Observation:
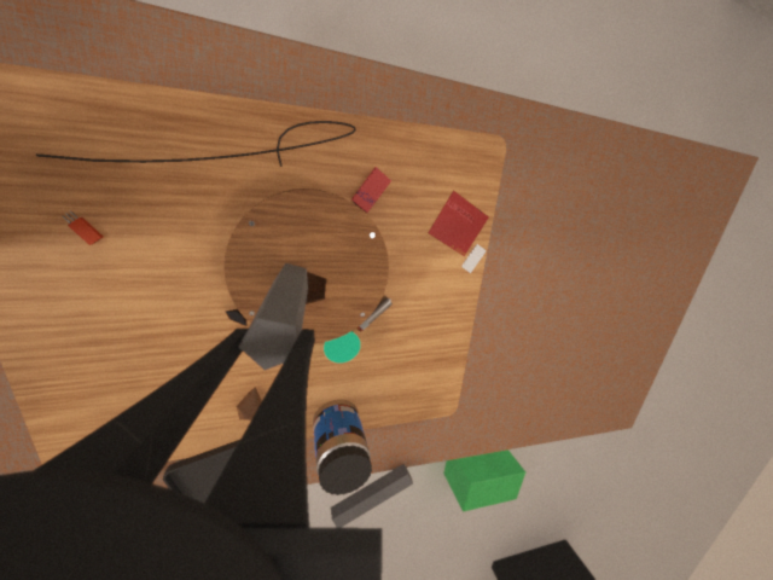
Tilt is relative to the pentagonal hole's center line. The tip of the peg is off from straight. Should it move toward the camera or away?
toward
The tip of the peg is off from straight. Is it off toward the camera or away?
away
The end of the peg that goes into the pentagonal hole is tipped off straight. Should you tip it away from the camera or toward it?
toward
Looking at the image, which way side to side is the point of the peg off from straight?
Right
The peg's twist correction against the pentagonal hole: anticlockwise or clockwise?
The twist correction is clockwise.
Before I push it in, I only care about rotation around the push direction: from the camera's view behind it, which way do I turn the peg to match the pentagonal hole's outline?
Clockwise
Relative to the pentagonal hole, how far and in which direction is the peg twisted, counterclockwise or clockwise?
It's twisted 7° counterclockwise.
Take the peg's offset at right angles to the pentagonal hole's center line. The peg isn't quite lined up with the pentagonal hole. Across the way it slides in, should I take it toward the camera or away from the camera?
away
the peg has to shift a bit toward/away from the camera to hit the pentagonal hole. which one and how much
away, 11 mm
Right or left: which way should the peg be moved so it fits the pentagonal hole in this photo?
right
